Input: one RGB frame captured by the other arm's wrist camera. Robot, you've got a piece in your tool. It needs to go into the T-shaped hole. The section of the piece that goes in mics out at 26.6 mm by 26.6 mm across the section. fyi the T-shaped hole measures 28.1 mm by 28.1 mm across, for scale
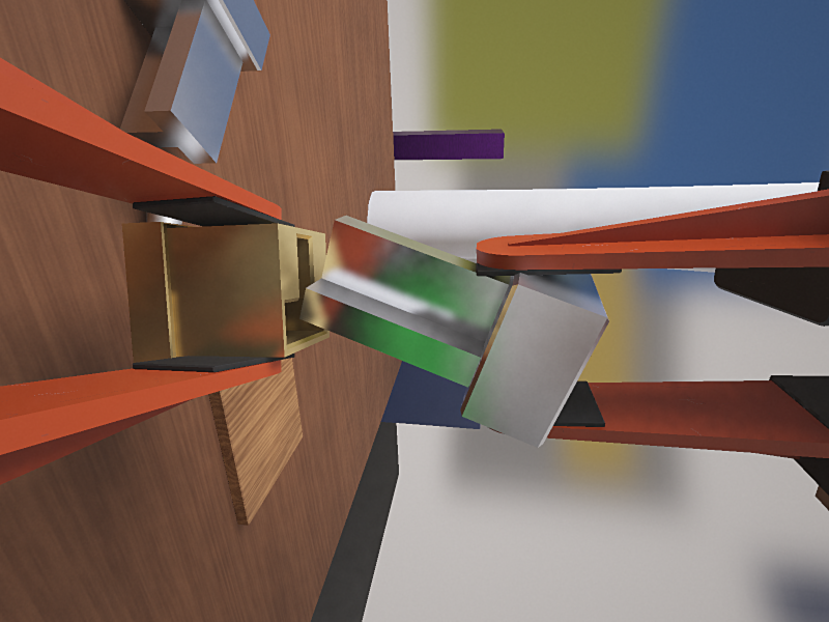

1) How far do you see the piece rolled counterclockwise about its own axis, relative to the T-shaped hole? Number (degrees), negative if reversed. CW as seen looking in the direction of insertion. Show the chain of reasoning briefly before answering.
Across its tip, its midline runs from (321, 302) to (340, 217)
Matched to the T-shaped hole, that would run from (315, 305) to (345, 217)
So it's rolled about 16° counterclockwise
So: +16

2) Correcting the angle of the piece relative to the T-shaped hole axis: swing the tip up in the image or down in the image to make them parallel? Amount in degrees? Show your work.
Tip at (330, 261)
50 mm back along its center line: (496, 325)
If it were straight, that would be at (509, 256)
The difference has a component of 68.9 px down in the image
At about 3.71 px/mm, that's 68.9 / 3.71 = 18.6 mm
Its tail end leans asin(18.6 / 50) = 22° that way, so its tip points up in the image
So: down, 22 deg

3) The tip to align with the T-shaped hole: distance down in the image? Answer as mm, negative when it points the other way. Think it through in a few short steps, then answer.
Tip at (330, 261), T-shaped hole at (307, 288)
Gap along the axis ≈ 6.3 mm
Pushed straight in, it lands at (309, 262)
Its miss has a component of 25.8 px up in the image
Scale that way ≈ 3.52 px/mm
Offset = 25.8 / 3.52 = 7.3 mm
So: +7.3

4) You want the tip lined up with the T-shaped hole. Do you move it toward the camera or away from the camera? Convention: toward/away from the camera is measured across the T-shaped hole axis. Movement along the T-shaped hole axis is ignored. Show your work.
Tip at (330, 261), T-shaped hole at (307, 288)
Gap along the axis ≈ 6.3 mm
Pushed straight in, it lands at (309, 262)
Its miss has a component of 3.2 px away from the camera
Scale that way ≈ 1.36 px/mm
Offset = 3.2 / 1.36 = 2.4 mm
So: toward

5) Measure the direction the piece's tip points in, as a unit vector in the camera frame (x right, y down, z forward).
[-0.92, -0.36, 0.12]
